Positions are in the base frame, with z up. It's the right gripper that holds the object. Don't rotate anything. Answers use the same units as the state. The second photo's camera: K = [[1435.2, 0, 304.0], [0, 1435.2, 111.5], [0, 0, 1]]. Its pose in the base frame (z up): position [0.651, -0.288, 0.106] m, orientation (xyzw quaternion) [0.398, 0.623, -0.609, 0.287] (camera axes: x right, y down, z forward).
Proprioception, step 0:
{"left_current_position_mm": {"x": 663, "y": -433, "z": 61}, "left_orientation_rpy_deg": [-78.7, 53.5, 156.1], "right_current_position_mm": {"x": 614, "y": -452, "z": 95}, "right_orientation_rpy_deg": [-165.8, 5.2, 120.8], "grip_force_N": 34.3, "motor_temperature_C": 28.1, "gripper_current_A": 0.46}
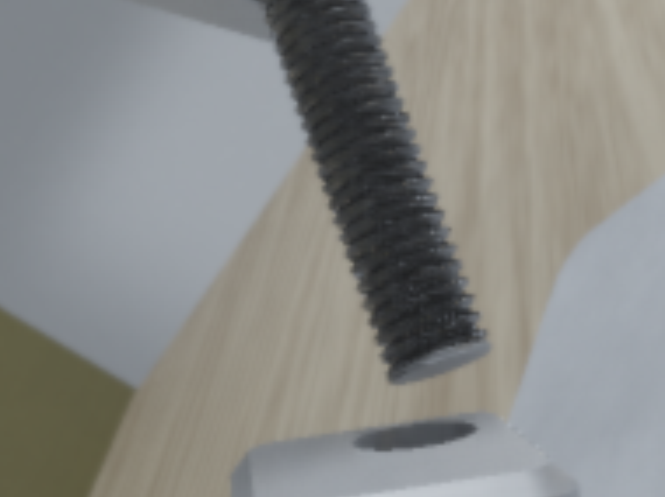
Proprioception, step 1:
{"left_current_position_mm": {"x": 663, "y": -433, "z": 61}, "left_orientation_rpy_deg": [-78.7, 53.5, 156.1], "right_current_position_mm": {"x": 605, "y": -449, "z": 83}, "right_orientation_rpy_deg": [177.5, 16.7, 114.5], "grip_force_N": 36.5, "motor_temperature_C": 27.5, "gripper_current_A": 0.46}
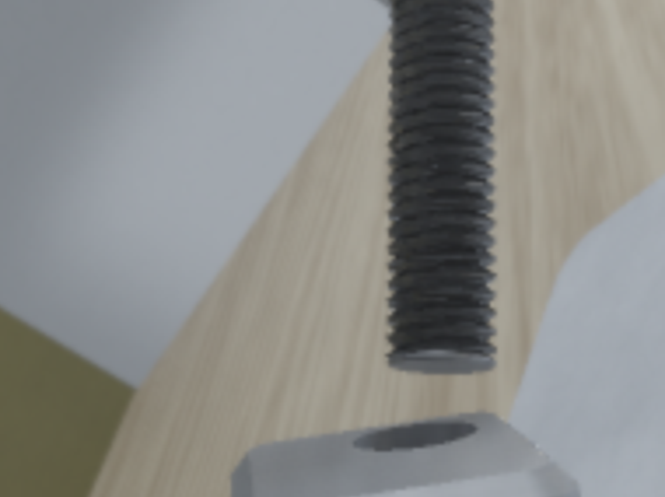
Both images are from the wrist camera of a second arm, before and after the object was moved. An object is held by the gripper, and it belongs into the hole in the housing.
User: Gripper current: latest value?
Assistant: 0.46 A

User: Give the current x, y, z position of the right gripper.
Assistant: {"x": 605, "y": -449, "z": 83}

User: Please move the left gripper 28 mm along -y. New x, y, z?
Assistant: {"x": 663, "y": -461, "z": 61}
